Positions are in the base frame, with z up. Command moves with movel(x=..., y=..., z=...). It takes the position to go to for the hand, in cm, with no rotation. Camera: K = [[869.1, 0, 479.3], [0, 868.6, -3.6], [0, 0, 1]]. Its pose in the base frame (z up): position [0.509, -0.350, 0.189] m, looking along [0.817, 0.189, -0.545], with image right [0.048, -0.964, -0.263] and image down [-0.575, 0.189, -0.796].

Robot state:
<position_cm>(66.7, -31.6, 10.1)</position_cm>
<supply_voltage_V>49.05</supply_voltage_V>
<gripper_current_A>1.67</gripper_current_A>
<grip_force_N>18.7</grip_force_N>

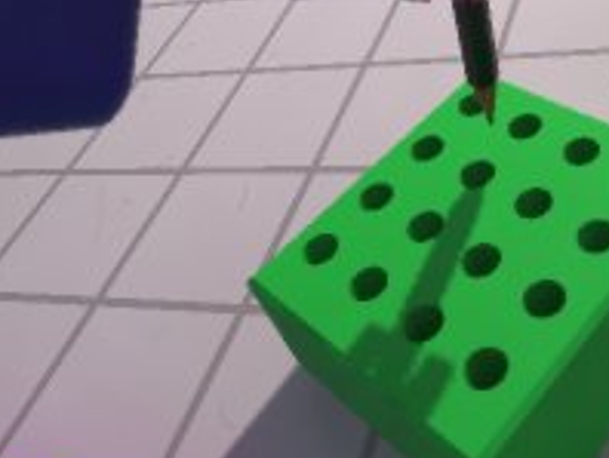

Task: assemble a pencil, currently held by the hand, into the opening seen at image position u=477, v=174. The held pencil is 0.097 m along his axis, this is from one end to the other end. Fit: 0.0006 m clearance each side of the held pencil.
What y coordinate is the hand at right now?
-31.6 cm
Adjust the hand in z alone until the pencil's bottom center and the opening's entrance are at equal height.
movel(x=66.7, y=-31.6, z=9.3)
